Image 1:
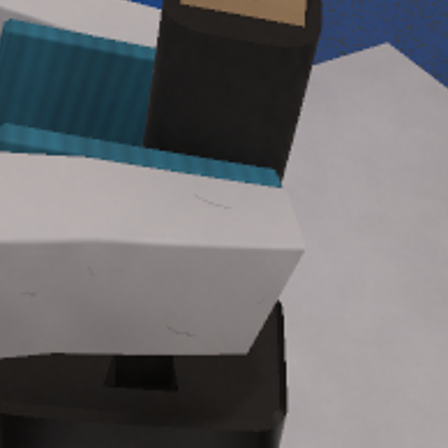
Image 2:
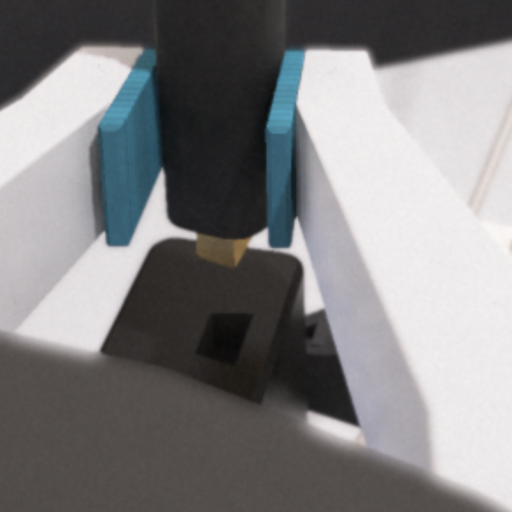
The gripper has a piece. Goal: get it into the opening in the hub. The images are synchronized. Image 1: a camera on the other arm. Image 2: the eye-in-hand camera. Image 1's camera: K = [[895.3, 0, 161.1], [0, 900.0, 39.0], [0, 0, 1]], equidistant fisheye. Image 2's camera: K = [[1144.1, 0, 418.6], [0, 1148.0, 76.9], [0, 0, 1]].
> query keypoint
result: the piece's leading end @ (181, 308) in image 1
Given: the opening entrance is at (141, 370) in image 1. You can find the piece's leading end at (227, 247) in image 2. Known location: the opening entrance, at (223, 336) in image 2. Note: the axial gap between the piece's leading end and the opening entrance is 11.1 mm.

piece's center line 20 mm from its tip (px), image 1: (211, 164)
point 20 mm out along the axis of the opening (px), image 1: (142, 247)
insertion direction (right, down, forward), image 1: [-0.02, 0.85, 0.53]
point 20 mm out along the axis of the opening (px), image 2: (213, 215)
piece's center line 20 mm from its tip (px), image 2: (223, 105)
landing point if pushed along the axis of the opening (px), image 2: (232, 311)
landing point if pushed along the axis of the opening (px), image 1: (178, 372)

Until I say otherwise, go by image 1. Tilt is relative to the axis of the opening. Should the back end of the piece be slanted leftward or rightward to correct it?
It should be slanted leftward.

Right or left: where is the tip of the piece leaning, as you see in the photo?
left

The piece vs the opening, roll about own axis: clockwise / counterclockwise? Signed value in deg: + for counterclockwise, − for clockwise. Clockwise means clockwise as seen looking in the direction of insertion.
-5.3

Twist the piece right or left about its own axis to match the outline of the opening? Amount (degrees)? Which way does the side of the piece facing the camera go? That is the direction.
5.3° right
